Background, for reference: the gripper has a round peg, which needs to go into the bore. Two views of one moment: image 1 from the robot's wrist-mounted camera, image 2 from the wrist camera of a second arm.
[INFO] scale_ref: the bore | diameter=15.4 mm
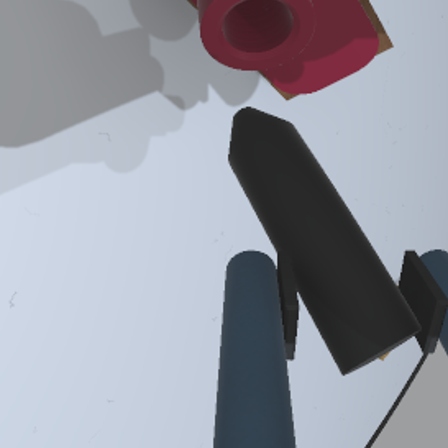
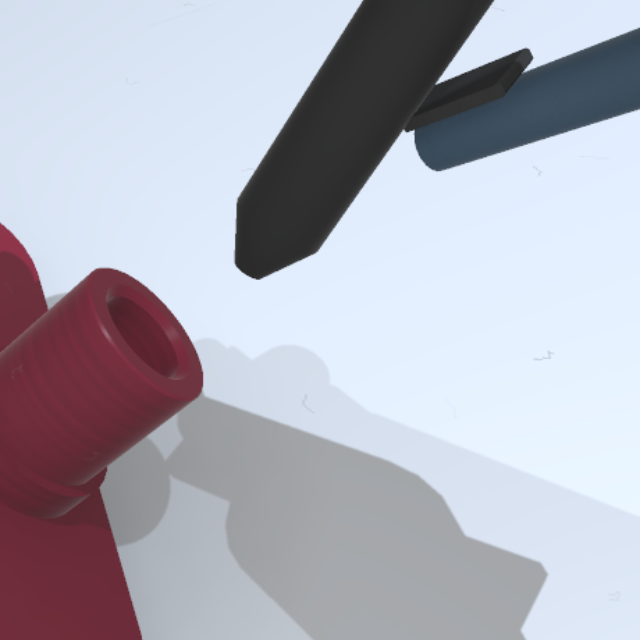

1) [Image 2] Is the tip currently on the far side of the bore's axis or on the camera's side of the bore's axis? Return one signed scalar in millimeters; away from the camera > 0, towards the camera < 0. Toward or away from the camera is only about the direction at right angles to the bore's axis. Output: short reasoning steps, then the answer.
Image 2: tip at (248, 269), bore at (149, 331)
Image 1: tip at (244, 115), bore at (259, 29)
Let g be the gap along the axis, d the offset away from image 2's camera, and s the offset downward in image 2
s ≈ 2.3 mm
In image 2 it looks 18.4 mm out along the axis: 0.92 g + 0.4 d = 18.4
In image 1 it looks -7.2 mm across the axis (right is positive): -0.46 d - 0.89 s = -7.2
Solving: g = 15.1 mm, d = 11.2 mm
=> 11.2

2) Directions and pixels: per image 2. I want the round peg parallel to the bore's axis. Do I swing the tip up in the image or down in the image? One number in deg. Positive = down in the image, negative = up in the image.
-16

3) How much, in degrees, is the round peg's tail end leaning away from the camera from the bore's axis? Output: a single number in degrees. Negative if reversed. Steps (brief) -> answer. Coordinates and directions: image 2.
If it were straight, the round peg would be seen about 74° from end-on
It's seen about 69° from end-on
Its tail end leans 74 - 69 = 5° towards the camera, so its tip points away from the camera
=> -5
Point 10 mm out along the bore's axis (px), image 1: (266, 60)
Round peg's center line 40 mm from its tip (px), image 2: (397, 44)
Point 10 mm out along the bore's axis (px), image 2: (196, 292)
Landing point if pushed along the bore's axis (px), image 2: (179, 324)
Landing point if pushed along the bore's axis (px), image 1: (235, 66)
